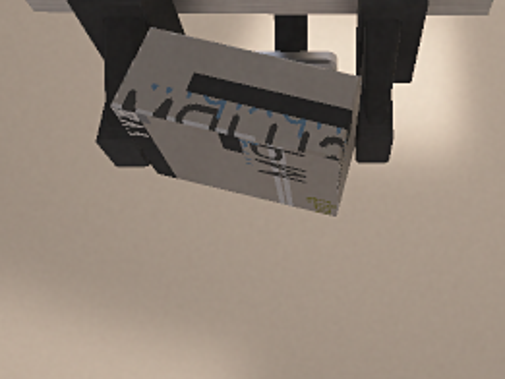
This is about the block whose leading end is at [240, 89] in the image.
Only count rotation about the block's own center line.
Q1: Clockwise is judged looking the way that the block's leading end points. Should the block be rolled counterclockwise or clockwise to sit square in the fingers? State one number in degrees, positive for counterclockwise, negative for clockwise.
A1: -14
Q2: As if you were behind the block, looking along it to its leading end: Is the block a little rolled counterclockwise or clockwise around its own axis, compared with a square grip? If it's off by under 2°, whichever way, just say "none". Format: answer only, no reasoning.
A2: Counterclockwise
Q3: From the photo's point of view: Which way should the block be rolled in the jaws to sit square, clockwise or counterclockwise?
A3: Counterclockwise
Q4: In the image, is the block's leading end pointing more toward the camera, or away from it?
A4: Toward
